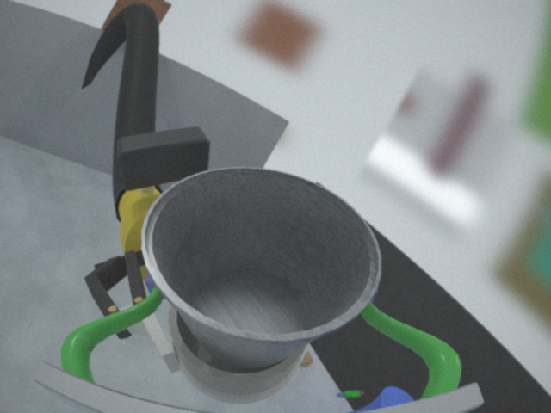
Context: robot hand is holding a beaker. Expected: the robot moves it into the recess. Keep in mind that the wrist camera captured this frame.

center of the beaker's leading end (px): (248, 313)
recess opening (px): (240, 313)
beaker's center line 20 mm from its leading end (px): (254, 283)
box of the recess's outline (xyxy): [176, 267, 303, 373]
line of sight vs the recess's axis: 32°
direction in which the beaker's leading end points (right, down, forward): [-0.18, 0.80, 0.57]
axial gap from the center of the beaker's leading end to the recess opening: 1.2 mm
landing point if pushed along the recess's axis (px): (248, 314)
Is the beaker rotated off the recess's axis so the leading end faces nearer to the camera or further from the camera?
further
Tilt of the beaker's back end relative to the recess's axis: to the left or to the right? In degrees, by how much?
right, 2°
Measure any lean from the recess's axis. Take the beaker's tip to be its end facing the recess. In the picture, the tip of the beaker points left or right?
left
